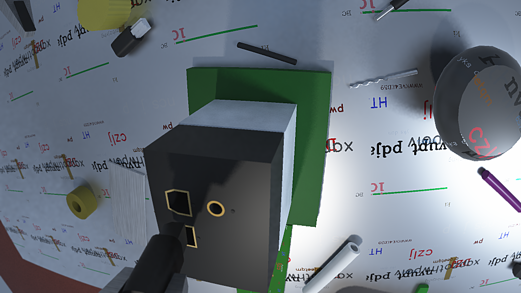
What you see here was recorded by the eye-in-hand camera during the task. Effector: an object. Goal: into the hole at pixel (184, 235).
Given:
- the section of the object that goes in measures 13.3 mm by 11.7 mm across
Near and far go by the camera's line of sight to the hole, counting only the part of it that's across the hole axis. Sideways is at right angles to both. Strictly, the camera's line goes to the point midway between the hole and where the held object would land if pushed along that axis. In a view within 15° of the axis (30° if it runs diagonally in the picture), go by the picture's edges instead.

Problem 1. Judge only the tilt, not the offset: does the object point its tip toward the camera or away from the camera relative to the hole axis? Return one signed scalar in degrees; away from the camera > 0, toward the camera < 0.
+12
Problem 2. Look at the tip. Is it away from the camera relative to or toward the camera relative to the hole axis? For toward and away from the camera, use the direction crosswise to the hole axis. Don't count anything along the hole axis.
toward
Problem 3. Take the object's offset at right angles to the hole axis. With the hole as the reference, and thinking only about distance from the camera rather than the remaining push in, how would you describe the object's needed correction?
Further from the camera
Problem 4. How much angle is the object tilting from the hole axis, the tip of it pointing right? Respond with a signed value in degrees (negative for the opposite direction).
-7
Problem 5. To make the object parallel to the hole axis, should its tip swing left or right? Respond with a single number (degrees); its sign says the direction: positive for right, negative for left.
+7
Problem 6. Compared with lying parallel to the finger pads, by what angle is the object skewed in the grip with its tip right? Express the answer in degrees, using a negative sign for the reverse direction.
0
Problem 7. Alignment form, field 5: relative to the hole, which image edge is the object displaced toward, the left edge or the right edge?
Left edge
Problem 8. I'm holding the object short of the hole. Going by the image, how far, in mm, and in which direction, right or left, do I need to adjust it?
4.7 mm, right
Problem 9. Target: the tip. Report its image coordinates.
(175, 232)
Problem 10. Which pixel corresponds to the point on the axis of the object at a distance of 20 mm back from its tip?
(165, 255)
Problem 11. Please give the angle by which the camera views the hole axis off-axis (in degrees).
49
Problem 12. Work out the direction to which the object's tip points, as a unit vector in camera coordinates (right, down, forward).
[0.01, -0.30, 0.96]
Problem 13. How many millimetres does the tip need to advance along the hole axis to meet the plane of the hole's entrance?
7.4 mm
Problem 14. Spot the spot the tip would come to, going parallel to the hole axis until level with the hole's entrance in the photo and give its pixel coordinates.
(181, 224)
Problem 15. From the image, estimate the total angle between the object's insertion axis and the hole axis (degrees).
14
